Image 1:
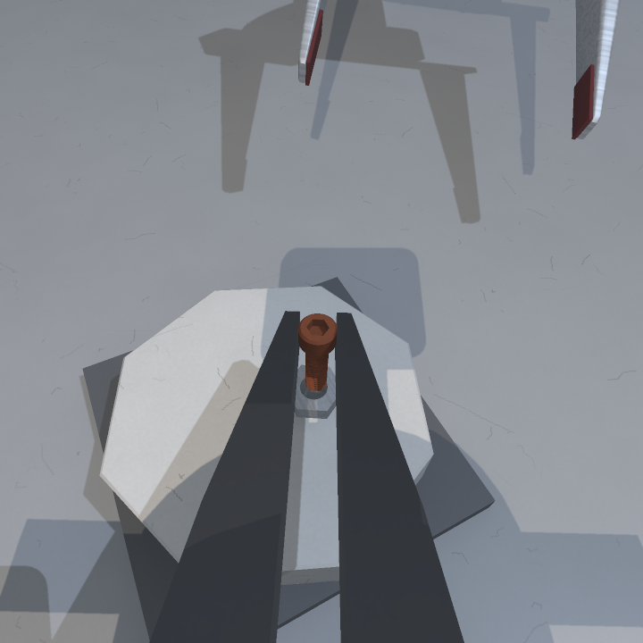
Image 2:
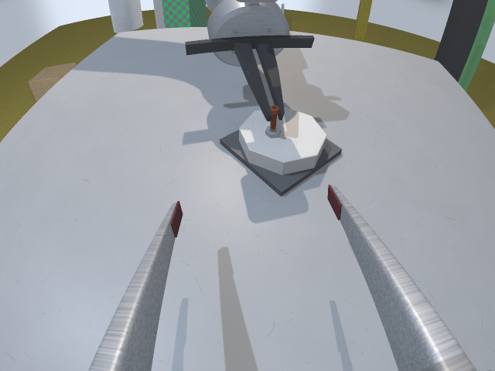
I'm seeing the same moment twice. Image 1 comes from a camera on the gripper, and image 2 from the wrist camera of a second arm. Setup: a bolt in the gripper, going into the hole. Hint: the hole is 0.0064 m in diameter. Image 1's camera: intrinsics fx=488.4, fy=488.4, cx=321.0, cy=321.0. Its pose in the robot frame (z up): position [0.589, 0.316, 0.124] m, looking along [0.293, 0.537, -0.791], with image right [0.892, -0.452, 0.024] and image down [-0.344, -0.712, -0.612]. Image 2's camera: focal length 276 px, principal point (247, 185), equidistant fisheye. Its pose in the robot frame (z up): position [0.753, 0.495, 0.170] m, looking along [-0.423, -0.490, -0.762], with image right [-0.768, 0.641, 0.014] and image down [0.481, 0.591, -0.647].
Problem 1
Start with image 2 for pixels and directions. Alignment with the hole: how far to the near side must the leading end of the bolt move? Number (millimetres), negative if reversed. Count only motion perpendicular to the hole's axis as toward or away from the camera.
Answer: 0

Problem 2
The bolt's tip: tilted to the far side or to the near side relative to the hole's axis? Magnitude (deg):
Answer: 0°
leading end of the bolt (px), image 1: (316, 382)
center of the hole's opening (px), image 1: (313, 387)
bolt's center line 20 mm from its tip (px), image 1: (317, 330)
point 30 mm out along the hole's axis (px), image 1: (315, 304)
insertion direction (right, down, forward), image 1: [-0.02, 0.61, 0.79]
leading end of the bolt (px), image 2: (272, 128)
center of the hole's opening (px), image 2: (273, 130)
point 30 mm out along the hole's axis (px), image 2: (276, 100)
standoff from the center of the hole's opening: 2 mm
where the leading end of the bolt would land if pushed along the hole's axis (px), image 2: (272, 130)
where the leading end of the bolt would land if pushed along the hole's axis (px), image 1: (316, 387)
